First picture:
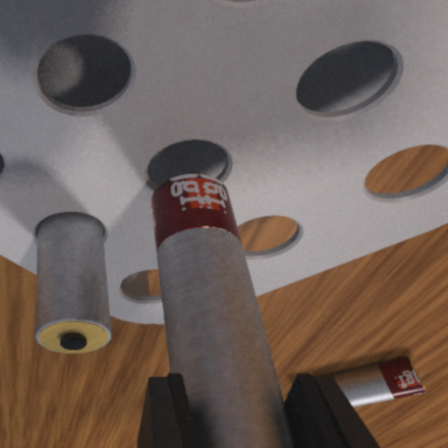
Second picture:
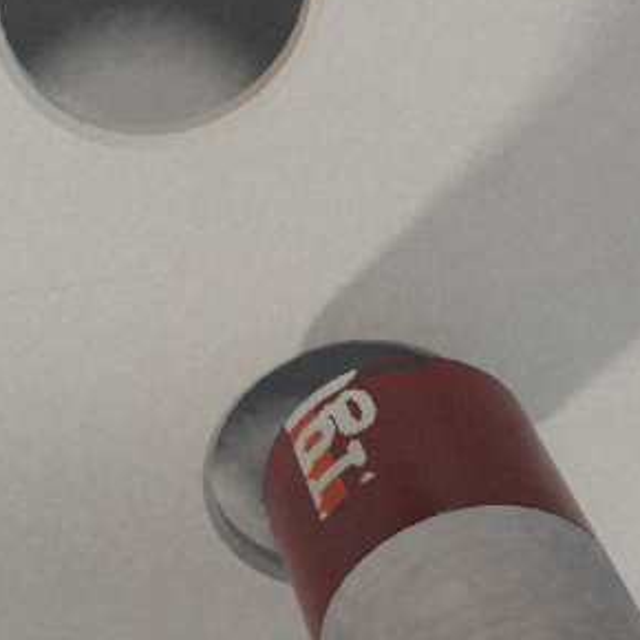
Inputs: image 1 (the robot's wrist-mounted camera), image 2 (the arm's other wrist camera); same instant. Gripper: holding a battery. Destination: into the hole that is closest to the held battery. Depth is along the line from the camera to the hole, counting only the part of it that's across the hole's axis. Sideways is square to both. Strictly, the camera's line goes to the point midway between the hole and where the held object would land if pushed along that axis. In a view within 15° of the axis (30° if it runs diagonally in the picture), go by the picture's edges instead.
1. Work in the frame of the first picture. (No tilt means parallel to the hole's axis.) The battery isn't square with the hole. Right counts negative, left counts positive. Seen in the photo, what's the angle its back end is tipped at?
3°
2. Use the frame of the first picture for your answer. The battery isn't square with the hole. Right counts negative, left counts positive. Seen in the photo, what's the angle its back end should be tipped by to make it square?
-3°
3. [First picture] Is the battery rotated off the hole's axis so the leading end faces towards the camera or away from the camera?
away
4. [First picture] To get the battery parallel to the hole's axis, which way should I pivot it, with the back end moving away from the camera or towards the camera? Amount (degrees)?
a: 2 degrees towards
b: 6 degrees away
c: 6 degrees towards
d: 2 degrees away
d
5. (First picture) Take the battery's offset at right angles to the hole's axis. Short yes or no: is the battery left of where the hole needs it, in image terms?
Yes
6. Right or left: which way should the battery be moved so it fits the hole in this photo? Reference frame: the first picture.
right
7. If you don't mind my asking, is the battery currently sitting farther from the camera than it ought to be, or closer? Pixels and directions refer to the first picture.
farther
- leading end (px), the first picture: (188, 198)
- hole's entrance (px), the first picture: (188, 170)
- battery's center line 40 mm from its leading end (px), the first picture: (232, 430)
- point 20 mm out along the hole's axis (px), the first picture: (211, 261)
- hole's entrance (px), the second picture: (352, 469)
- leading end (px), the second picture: (396, 467)
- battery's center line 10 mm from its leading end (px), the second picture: (455, 595)
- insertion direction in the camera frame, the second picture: [-0.06, -0.42, 0.91]
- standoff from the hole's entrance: 4 mm
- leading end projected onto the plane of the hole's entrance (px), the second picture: (378, 422)
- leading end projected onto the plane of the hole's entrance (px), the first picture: (184, 181)
